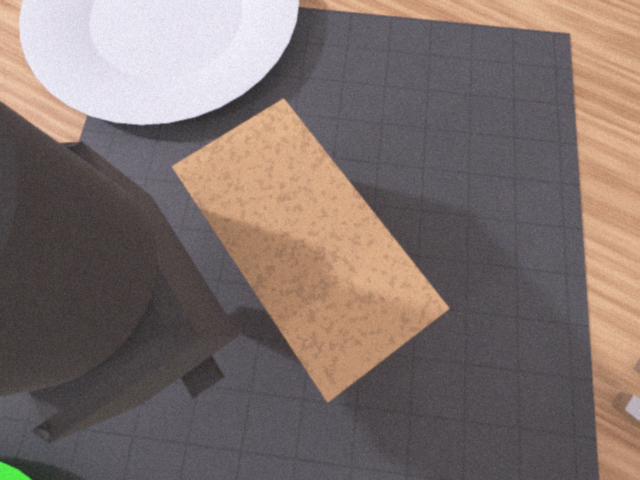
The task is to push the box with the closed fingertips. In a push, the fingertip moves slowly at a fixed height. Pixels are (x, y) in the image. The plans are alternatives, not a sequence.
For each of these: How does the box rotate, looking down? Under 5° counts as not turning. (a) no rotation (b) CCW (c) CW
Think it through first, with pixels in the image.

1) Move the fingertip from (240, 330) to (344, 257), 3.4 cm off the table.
Center of mass: (306, 251)
Looking along the push, its line passes 1.4 cm right of the center of mass.
Pushing on the right turns it counterclockwise.
Answer: b

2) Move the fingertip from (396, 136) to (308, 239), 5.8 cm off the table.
Center of mass: (306, 251)
The line of the push goes through the center of mass.
That leaves almost no lever to turn it.
Answer: a

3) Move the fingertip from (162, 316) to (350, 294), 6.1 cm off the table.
Center of mass: (306, 251)
Looking along the push, its line passes 2.8 cm right of the center of mass.
Pushing on the right turns it counterclockwise.
Answer: b
